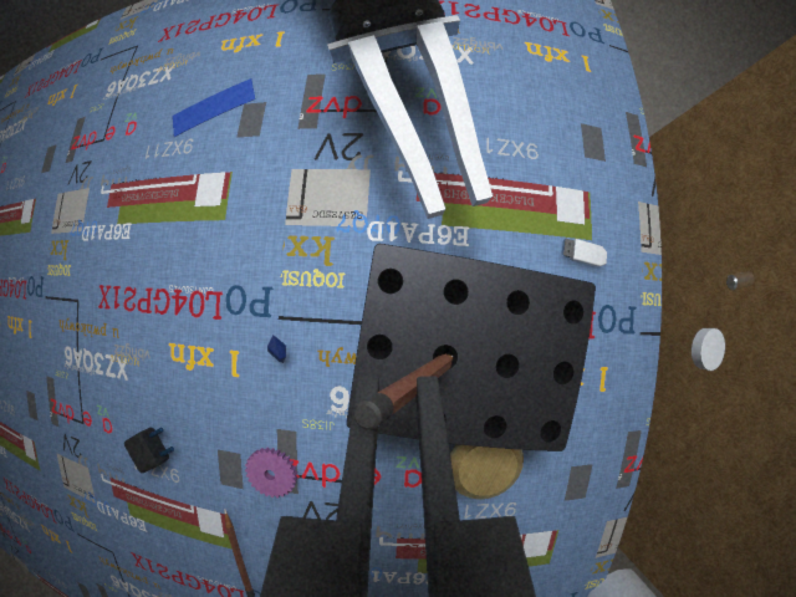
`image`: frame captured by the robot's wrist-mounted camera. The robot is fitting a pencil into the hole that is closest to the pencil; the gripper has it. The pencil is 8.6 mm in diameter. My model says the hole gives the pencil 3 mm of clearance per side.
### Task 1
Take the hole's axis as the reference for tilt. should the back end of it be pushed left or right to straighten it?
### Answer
right
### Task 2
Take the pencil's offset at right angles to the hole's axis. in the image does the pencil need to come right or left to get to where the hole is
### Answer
left
